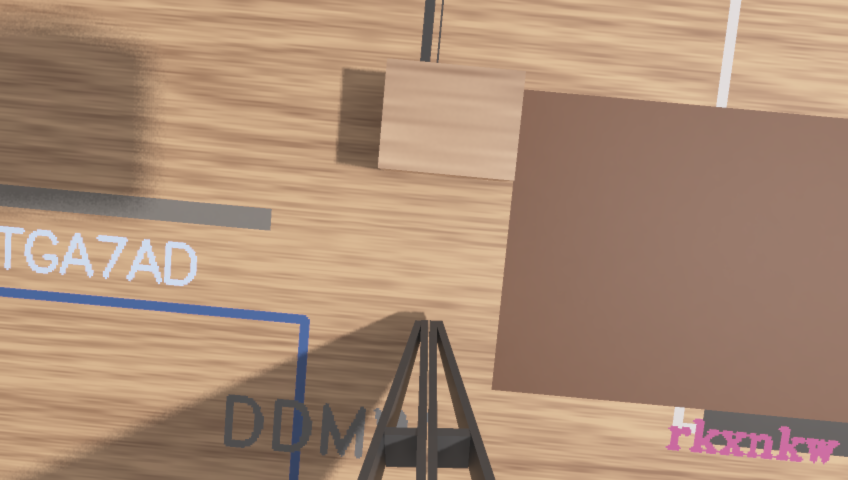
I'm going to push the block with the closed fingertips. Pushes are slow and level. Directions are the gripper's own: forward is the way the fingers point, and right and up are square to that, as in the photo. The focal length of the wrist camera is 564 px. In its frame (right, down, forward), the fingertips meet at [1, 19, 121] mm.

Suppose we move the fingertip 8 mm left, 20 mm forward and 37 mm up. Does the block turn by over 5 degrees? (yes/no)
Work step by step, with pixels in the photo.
The push goes from [428, 327] to [394, 130].
In the photo, it goes mostly up.
The center of mass is at [449, 125].
The push's line passes left of the center of mass.
Pushing up, left of the center of mass, turns it clockwise.
Answer: yes

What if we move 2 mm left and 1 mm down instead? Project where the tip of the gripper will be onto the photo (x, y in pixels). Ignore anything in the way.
[419, 330]

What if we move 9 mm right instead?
[468, 327]
